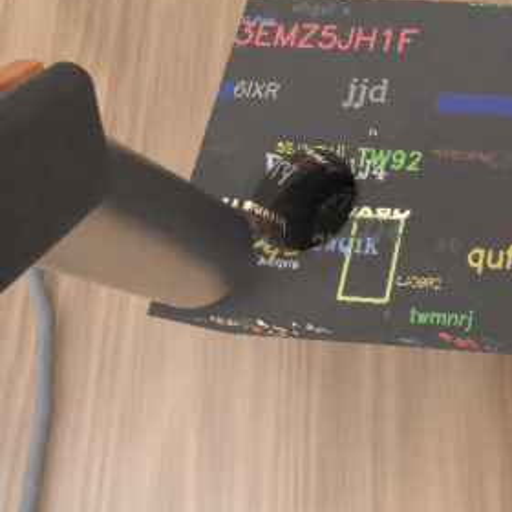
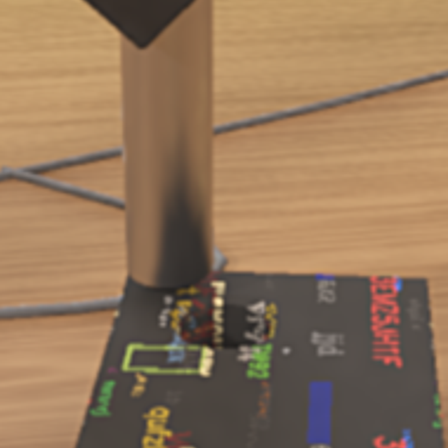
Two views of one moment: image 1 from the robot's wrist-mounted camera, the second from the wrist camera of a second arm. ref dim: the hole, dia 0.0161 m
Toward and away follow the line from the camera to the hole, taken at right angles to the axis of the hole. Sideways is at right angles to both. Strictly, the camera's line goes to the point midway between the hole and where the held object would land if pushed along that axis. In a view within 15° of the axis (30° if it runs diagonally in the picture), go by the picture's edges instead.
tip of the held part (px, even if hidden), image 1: [206, 255]
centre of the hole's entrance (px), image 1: [300, 196]
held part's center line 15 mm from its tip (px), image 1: [152, 233]
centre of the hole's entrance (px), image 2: [224, 320]
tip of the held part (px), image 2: [170, 274]
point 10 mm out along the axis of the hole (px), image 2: [224, 266]
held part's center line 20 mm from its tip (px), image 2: [168, 170]
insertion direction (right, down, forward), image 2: [-0.01, 0.94, 0.35]
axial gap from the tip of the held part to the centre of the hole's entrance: 2.9 mm
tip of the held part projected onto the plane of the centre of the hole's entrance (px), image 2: [170, 289]
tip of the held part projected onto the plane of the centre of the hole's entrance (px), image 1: [216, 259]

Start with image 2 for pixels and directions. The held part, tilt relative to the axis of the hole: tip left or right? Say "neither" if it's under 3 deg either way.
neither

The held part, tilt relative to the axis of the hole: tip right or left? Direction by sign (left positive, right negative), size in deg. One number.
0

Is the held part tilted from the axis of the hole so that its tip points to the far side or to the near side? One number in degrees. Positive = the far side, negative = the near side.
3

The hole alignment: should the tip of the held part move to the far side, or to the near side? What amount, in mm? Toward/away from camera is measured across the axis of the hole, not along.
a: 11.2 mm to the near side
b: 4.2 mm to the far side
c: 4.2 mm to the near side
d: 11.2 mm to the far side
a

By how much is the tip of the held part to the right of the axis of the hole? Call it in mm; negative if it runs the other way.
-9.0

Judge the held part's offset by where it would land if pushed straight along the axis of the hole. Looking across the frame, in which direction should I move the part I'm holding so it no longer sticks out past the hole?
To the right.

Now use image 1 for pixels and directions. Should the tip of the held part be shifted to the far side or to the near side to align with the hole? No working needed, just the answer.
near side

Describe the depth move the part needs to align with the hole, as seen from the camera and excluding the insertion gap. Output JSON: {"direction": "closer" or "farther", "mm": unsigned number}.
{"direction": "closer", "mm": 6.3}

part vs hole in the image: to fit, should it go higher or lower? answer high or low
high

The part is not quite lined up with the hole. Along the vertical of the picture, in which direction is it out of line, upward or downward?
Downward

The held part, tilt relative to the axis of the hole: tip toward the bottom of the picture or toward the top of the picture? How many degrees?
1 deg down
